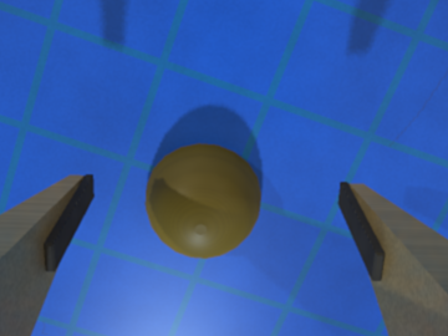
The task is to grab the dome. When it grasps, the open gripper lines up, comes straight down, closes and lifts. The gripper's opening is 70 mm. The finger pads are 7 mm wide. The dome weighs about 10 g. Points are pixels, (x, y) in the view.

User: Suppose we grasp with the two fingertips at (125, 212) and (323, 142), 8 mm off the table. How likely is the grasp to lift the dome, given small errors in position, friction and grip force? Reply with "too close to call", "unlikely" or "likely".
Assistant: too close to call
